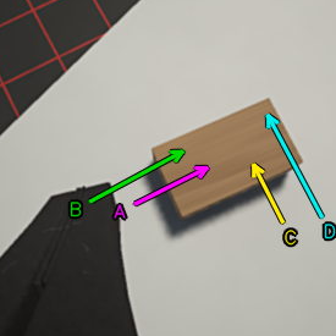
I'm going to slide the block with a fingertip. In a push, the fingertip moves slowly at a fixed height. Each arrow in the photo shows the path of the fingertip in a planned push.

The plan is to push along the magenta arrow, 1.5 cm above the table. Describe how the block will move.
It slides along with almost no turn.
